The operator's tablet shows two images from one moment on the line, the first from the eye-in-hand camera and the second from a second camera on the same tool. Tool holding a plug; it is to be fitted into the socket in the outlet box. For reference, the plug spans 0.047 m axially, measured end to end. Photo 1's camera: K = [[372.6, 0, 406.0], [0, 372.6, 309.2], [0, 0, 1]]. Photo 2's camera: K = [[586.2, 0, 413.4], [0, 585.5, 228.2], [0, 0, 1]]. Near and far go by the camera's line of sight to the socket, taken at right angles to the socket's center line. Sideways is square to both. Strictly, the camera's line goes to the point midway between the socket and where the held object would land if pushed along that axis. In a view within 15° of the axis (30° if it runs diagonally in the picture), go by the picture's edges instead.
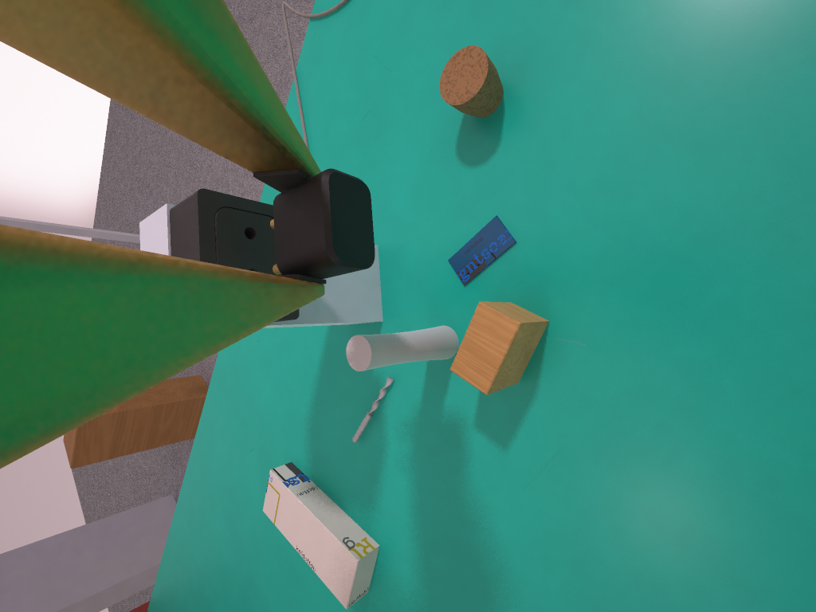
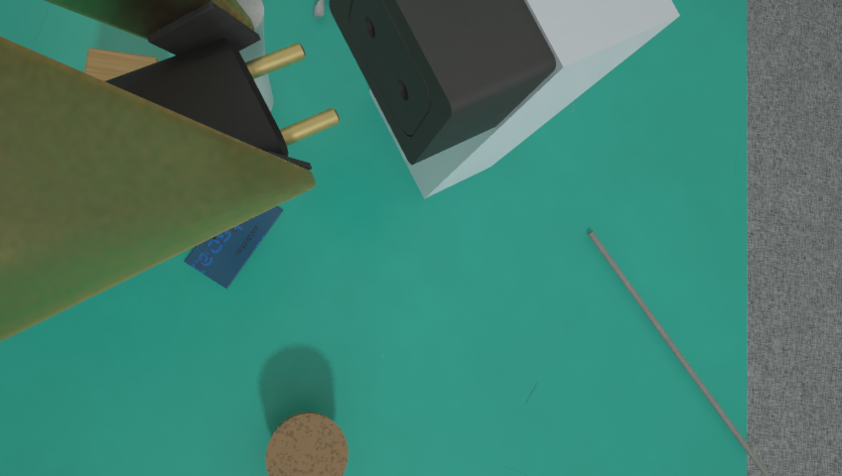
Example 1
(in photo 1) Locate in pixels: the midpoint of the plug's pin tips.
[275, 247]
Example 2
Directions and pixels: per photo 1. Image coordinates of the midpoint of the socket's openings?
[251, 254]
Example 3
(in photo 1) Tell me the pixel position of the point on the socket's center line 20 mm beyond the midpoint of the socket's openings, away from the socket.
[276, 245]
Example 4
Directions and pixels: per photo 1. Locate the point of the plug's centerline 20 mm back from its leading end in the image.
[304, 236]
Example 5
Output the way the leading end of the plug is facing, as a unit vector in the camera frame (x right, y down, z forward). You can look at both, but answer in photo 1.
[-0.78, 0.10, 0.62]
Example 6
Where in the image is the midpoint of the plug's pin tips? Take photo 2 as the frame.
[319, 82]
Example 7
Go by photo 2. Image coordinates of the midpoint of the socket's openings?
[386, 58]
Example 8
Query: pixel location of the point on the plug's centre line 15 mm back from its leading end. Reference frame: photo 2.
[264, 104]
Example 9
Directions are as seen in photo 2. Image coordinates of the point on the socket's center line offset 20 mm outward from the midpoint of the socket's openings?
[317, 86]
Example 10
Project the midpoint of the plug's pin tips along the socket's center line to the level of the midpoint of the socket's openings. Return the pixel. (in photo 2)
[385, 56]
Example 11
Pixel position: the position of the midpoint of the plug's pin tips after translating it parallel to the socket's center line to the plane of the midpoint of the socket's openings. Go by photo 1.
[251, 255]
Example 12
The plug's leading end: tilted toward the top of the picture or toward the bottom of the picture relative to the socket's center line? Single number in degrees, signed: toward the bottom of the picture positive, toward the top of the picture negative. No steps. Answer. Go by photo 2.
-0.4
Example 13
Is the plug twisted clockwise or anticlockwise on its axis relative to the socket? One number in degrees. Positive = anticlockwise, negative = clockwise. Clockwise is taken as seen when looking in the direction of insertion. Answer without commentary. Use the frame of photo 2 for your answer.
0.0
